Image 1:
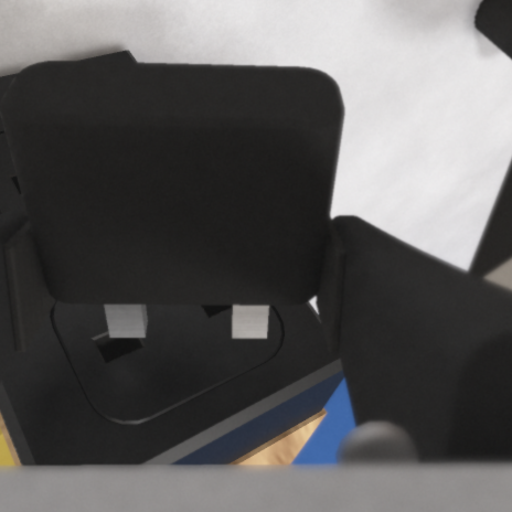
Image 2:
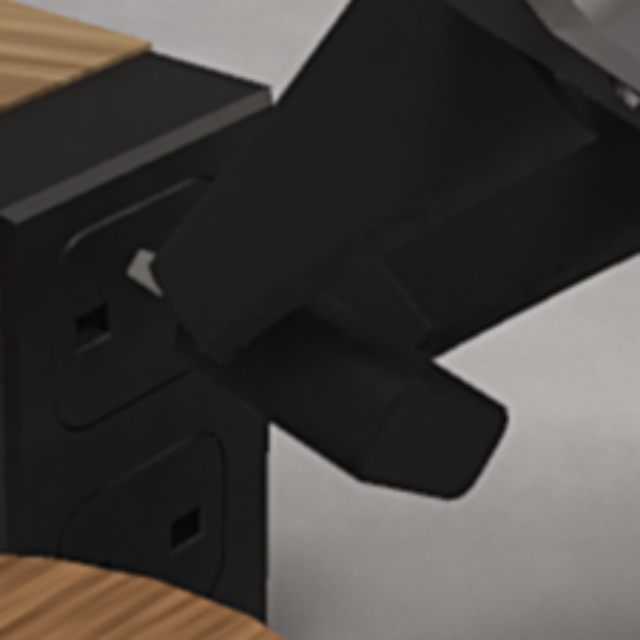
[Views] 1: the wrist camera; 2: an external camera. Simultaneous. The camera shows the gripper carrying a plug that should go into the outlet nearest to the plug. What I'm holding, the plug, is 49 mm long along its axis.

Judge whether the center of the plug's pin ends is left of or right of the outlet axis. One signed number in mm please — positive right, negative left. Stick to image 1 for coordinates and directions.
3.9
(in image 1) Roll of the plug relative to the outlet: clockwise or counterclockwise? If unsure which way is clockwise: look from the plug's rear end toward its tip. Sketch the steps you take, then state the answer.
Across its tip, its midline runs from [112, 330] to [266, 331]
Matched to the outlet, that would run from [117, 364] to [254, 301]
So it's rolled about 32° clockwise
Answer: clockwise
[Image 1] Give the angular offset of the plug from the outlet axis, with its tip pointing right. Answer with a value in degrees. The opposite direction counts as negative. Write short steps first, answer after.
Tip at [189, 331]
30 mm back along its center line: [182, 202]
If it were straight, that would be at [209, 233]
The difference has a component of 31.4 px left
At about 6.73 px/mm, that's 31.4 / 6.73 = 4.7 mm
Its rear end leans asin(4.7 / 30) = 9° that way, so its tip points right
Answer: 9
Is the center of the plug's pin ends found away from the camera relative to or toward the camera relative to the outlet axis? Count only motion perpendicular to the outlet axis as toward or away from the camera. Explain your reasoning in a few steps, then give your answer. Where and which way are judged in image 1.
Image 1: tip at [189, 331], outlet at [170, 319]
Image 2: tip at [174, 273], outlet at [141, 302]
Let g be the gap along the axis, d the offset away from image 1's camera, and s the offset to the right in image 1
s ≈ 3.9 mm
In image 1 it looks -1.7 mm out along the axis: 0.49 g + 0.87 d - 0.03 s = -1.7
In image 2 it looks 3.1 mm out along the axis: 0.81 g - 0.03 d - 0.58 s = 3.1
Solving: g = 6.4 mm, d = -5.4 mm
Answer: toward
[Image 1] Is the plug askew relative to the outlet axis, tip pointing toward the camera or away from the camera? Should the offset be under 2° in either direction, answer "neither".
toward
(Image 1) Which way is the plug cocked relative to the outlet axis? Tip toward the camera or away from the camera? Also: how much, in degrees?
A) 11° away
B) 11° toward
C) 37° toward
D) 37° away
B
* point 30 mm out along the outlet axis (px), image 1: [184, 227]
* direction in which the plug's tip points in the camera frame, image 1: [-0.04, 0.75, 0.66]
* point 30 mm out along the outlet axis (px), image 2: [299, 361]
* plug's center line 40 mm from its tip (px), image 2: [387, 411]
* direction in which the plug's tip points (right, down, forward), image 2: [-0.72, -0.45, 0.53]
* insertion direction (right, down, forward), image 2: [-0.73, -0.23, 0.64]
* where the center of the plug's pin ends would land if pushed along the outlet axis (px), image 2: [141, 262]
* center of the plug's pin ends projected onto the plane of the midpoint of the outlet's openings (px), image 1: [186, 347]
